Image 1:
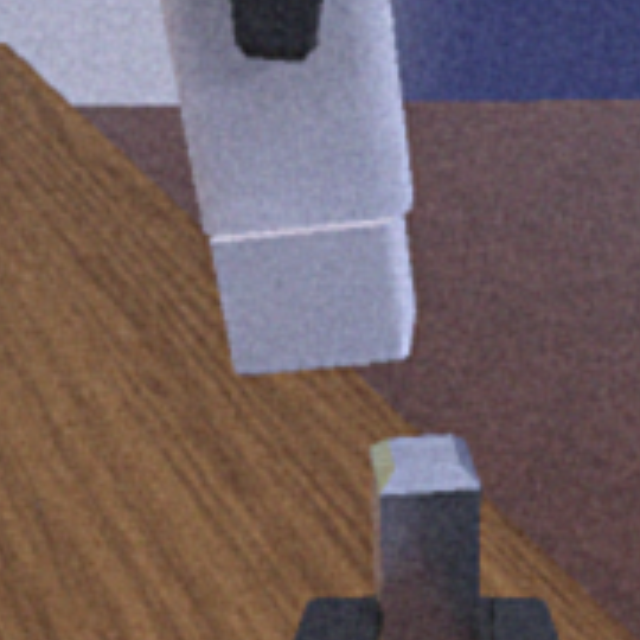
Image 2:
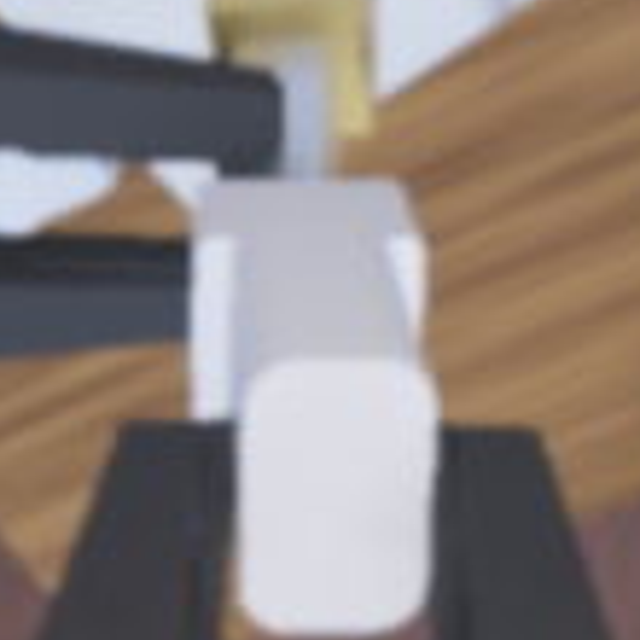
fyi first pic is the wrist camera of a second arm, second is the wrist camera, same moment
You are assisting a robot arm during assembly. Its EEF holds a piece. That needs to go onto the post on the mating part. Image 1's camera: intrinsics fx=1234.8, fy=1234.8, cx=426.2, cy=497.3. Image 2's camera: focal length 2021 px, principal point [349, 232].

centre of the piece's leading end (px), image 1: [329, 342]
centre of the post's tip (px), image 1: [423, 451]
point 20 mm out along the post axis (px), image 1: [422, 285]
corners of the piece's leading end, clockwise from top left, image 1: [260, 325], [416, 310], [408, 360], [232, 377]
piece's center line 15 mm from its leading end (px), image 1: [309, 207]
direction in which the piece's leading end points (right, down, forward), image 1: [0.11, 0.90, 0.41]
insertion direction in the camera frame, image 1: [0.01, 0.86, 0.51]
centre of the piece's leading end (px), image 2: [296, 275]
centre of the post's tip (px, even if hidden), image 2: [265, 309]
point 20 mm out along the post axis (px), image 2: [254, 419]
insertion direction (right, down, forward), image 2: [0.01, -0.46, 0.89]
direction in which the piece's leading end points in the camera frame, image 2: [-0.09, -0.36, 0.93]
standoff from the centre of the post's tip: 12.1 mm
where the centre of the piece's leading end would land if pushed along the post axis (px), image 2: [301, 214]
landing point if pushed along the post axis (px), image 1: [334, 437]
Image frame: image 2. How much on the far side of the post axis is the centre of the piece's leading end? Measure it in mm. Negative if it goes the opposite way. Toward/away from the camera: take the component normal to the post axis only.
-10.7
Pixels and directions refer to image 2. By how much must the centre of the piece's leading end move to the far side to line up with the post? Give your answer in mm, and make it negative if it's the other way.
10.7
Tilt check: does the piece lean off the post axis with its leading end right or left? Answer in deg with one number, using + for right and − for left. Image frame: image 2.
-5
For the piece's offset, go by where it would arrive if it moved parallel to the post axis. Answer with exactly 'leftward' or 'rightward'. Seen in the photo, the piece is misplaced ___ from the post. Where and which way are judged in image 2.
rightward
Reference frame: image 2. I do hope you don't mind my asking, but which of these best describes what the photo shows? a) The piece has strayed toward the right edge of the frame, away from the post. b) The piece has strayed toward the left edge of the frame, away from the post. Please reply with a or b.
a
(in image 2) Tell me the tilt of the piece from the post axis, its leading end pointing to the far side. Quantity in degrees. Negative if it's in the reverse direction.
7
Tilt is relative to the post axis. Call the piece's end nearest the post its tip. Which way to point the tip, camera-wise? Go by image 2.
Toward the camera.
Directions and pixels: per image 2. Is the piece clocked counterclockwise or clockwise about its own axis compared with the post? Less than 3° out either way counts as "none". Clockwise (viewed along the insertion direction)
clockwise
